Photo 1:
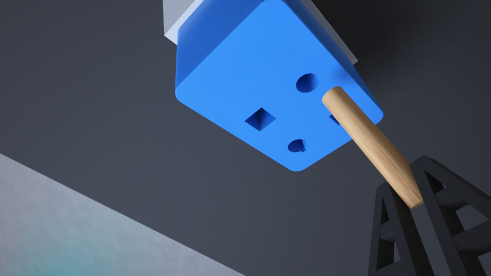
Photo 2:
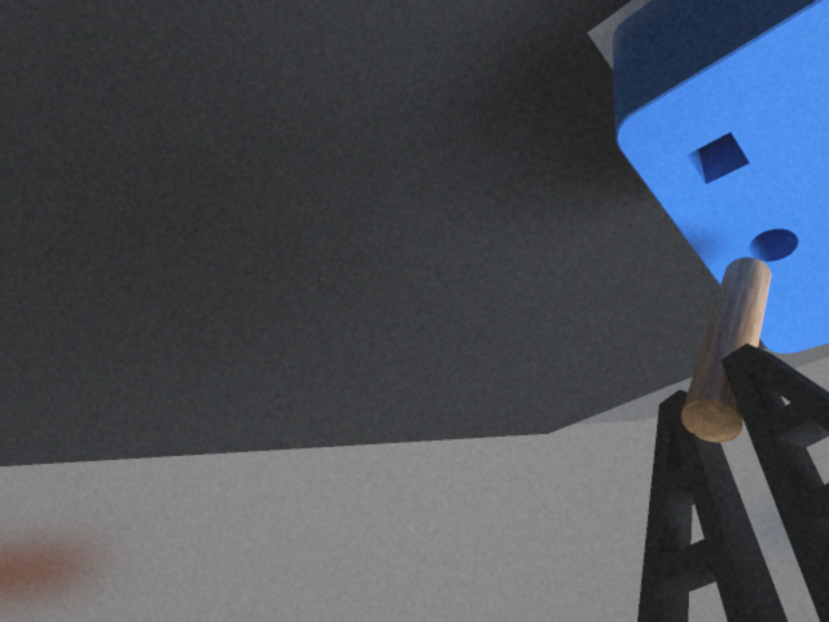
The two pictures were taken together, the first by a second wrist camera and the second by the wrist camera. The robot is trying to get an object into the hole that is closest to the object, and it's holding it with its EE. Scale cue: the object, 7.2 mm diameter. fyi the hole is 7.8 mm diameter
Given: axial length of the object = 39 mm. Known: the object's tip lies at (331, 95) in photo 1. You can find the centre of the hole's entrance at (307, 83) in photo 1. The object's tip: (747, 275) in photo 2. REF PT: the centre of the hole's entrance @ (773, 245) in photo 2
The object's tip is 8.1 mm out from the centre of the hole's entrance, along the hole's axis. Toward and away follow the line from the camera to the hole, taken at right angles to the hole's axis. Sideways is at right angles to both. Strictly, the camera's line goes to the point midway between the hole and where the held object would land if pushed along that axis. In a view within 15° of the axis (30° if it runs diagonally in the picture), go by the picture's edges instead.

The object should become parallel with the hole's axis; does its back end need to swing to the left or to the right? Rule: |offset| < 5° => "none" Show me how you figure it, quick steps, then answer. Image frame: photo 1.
Tip at (331, 95)
30 mm back along its center line: (398, 172)
If it were straight, that would be at (371, 171)
The difference has a component of 26.6 px to the right
At about 4.22 px/mm, that's 26.6 / 4.22 = 6.3 mm
Its back end leans asin(6.3 / 30) = 12° that way, so its tip points to the left
Answer: Left
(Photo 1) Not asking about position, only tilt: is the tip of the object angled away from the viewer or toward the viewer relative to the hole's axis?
Toward
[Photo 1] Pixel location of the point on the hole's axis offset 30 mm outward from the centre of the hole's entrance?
(338, 151)
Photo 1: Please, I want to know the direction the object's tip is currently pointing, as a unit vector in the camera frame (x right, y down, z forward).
[-0.44, -0.74, 0.51]
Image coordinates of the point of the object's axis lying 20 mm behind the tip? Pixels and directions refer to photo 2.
(731, 339)
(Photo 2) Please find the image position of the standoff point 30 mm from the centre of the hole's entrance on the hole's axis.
(813, 376)
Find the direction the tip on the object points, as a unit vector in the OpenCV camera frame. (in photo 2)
[0.51, -0.53, 0.68]
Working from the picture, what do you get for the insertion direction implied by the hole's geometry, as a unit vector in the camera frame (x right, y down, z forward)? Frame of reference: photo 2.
[0.21, -0.72, 0.66]
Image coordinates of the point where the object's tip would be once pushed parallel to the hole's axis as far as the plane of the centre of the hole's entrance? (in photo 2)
(740, 245)
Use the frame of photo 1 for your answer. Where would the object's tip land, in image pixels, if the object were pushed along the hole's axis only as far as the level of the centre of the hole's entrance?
(323, 79)
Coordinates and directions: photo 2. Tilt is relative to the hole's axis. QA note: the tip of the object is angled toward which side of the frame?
Right
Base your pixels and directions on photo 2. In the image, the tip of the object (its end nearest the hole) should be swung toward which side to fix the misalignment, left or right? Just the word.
left
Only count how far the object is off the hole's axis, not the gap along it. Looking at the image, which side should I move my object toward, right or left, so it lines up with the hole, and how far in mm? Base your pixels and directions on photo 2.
Right, 5.0 mm
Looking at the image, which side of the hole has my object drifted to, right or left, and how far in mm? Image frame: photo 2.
Left, 5.0 mm
